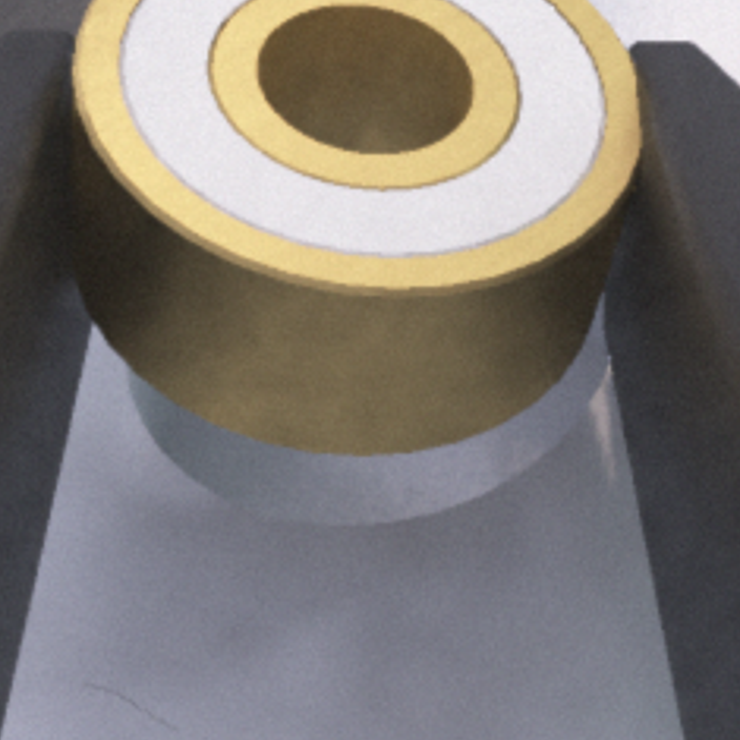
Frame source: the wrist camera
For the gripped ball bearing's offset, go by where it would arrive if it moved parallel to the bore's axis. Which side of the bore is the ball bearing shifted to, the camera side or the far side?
The camera side, 3.8 mm.
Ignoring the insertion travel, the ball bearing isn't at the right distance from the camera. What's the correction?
Move it farther from the camera.
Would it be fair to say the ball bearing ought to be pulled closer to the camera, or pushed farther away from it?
pushed
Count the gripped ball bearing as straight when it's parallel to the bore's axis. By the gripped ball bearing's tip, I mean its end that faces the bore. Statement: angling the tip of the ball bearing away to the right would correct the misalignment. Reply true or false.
true
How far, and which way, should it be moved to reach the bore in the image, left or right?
0.8 mm right
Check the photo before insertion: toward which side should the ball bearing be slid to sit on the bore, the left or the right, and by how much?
The right, 0.8 mm
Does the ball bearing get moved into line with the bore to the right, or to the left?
right
